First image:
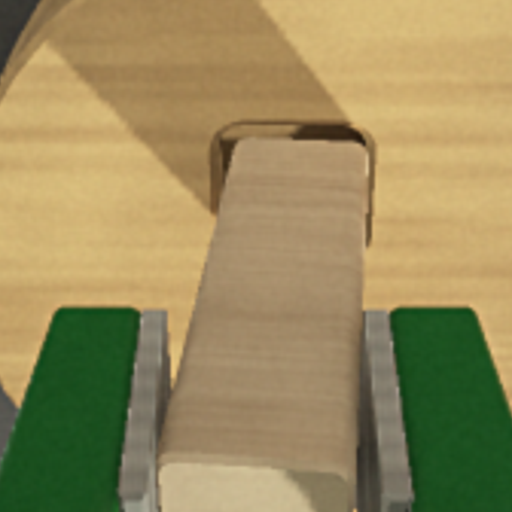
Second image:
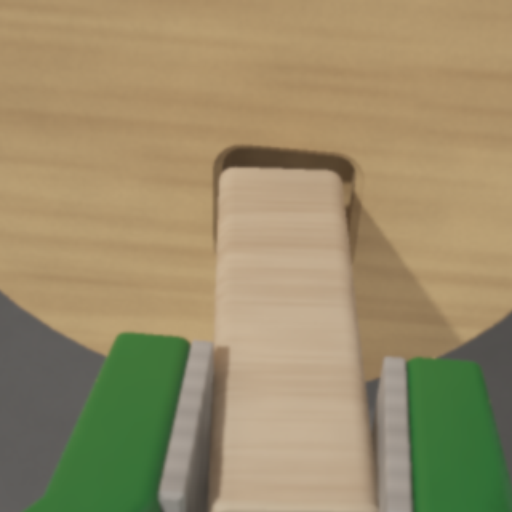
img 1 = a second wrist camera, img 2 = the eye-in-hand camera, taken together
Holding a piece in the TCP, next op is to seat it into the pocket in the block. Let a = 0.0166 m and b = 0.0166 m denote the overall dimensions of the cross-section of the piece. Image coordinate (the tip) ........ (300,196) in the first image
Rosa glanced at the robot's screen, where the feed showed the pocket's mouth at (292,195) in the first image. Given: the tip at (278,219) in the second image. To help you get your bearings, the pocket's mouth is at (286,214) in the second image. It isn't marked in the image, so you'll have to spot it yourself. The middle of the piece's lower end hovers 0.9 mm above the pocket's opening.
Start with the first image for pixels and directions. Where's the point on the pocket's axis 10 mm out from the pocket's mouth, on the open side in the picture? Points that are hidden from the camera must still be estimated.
(293,236)
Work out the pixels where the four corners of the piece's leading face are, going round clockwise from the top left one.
(238,139), (364,144), (358,251), (240,245)
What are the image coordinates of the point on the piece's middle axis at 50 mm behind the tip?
(262,471)
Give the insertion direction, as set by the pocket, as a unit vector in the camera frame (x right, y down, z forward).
[0.00, -0.55, 0.84]
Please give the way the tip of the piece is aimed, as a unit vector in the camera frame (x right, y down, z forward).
[0.09, -0.54, 0.83]
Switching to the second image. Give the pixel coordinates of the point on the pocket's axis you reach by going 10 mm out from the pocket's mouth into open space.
(281,258)
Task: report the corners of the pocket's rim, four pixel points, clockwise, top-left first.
(221,150), (358,162), (344,272), (221,262)
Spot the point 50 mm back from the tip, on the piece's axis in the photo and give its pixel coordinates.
(288,497)
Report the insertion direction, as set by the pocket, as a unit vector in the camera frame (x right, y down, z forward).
[0.06, -0.75, 0.66]
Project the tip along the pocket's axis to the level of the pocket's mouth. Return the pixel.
(279,215)
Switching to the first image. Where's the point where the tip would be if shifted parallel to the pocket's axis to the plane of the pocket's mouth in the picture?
(300,193)
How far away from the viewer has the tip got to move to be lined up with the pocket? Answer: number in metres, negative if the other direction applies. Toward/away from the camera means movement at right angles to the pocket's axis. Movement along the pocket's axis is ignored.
0.0002
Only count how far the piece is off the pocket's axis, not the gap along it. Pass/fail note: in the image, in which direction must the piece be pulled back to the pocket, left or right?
Left
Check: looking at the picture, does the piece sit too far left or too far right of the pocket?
Too far right
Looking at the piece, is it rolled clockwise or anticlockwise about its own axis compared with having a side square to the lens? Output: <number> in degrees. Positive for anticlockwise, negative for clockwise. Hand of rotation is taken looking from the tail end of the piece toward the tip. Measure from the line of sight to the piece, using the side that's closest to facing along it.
6
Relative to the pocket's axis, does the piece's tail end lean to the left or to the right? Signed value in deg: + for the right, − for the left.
-5
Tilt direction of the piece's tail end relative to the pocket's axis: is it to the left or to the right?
Left
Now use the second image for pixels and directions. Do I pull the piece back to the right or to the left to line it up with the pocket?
right
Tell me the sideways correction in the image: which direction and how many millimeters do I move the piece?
Right, 1.0 mm
